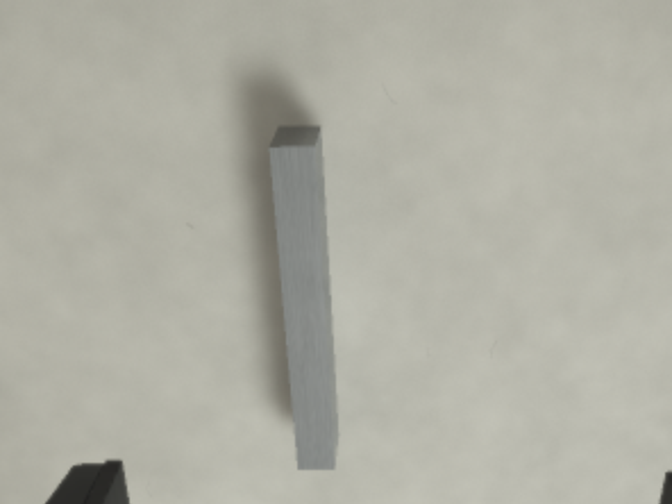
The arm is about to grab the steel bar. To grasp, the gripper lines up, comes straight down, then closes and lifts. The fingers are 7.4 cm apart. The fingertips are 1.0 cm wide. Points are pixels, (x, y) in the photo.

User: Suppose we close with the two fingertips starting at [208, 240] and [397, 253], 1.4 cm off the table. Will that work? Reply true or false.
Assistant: true
